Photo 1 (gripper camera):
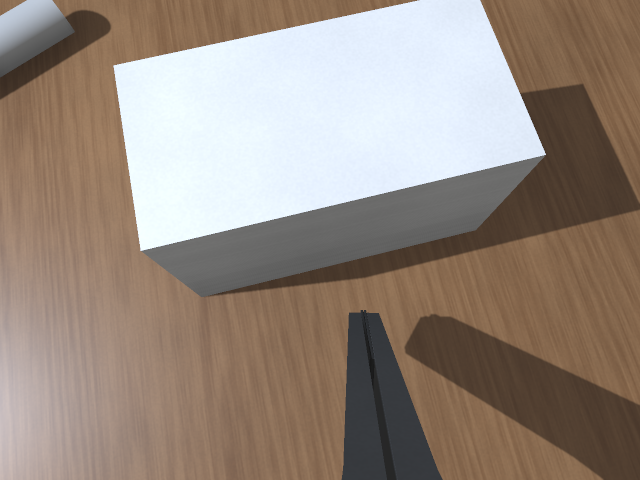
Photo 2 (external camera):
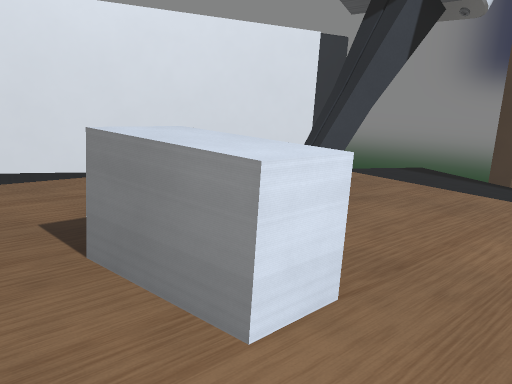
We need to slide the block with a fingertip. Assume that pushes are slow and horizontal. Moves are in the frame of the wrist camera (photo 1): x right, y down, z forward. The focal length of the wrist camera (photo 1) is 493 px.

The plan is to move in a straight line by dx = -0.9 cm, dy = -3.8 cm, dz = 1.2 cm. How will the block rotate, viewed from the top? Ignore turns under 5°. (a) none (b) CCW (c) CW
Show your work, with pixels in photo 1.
The push goes from (362, 331) to (330, 199).
In photo 1, it goes mostly up.
The center of mass is at (322, 160). Projected to the push's height, it's at (322, 169).
The push's line passes through the center of mass.
Pushing up, through the center of mass, slides it with almost no turn.
Answer: a
